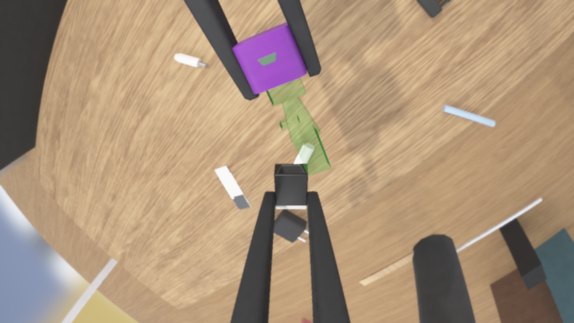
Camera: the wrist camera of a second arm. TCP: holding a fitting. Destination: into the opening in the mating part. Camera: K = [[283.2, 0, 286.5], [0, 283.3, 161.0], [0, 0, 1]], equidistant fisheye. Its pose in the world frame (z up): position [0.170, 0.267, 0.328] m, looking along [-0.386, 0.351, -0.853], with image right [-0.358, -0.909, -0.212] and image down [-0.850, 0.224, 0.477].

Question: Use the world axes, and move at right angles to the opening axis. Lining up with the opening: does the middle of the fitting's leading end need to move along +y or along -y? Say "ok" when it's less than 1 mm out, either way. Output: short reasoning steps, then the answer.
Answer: Move right ≈ -14.2 mm, along [-0.36, -0.92, -0.14]
Move to the far side ≈ 4.2 mm, along [0.12, 0.11, -0.99]
y: -14.2 × -0.92 + 4.2 × 0.11 = 13.5 mm
Final answer: +y

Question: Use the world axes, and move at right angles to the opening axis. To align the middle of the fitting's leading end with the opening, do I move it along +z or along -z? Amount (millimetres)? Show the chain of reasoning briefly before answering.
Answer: Move right ≈ -14.2 mm, along [-0.36, -0.92, -0.14]
Move to the far side ≈ 4.2 mm, along [0.12, 0.11, -0.99]
z: -14.2 × -0.14 + 4.2 × -0.99 = -2.2 mm
Final answer: 2.2 mm -z

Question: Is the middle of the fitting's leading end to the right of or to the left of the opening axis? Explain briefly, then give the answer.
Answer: Leading end at (319, 169), opening at (291, 168)
Gap along the axis ≈ 3.3 mm
Pushed straight in, it lands at (319, 174)
Its miss has a component of 28.3 px right
Scale that way ≈ 1.99 px/mm
Offset = 28.3 / 1.99 = 14.2 mm
Final answer: right

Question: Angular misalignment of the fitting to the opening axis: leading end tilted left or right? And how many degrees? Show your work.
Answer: Leading end at (319, 169)
50 mm back along its center line: (279, 75)
If it were straight, that would be at (324, 68)
The difference has a component of 44.8 px left
At about 2.44 px/mm, that's 44.8 / 2.44 = 18.4 mm
Its rear end leans asin(18.4 / 50) = 22° that way, so its leading end points right
Final answer: 22 degrees right

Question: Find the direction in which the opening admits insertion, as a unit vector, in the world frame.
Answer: [-0.93, 0.37, -0.07]

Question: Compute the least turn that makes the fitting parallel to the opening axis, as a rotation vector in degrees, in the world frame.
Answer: [3, 3, -21]

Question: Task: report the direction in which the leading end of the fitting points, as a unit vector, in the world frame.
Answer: [-0.99, 0.00, -0.13]

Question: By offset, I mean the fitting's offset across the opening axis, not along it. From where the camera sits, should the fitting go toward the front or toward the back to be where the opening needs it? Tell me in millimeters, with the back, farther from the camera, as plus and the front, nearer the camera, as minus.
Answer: +4.2 mm

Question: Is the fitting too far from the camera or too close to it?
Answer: Too close to the camera, by 4.2 mm.
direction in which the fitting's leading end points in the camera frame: [0.38, 0.78, 0.50]
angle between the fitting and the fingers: 0 degrees
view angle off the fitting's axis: 56 degrees
